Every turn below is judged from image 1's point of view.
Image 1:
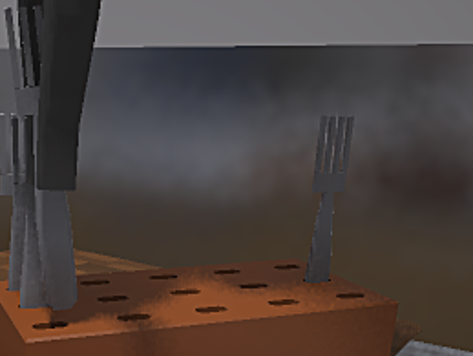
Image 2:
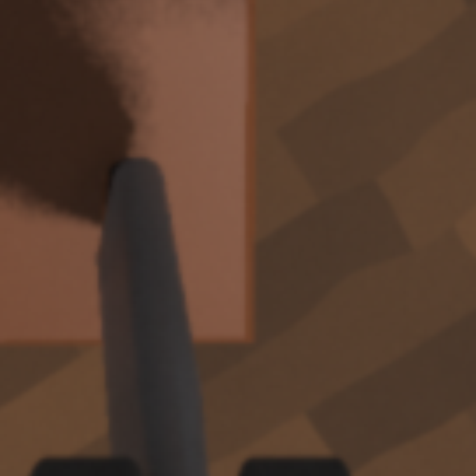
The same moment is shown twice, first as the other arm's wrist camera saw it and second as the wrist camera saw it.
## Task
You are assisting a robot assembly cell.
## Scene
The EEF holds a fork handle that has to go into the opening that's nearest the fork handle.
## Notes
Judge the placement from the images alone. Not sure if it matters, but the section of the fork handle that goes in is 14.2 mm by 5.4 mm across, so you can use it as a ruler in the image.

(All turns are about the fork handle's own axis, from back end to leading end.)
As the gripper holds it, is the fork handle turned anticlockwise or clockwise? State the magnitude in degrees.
12.1 deg clockwise
